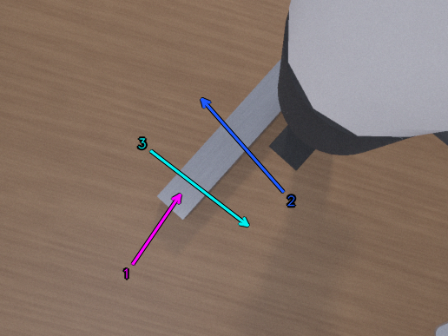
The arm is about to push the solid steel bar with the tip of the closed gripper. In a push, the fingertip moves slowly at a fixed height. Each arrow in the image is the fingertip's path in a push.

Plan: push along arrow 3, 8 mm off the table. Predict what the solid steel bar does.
It slides, and turns counterclockwise by about 45° (seen from above).
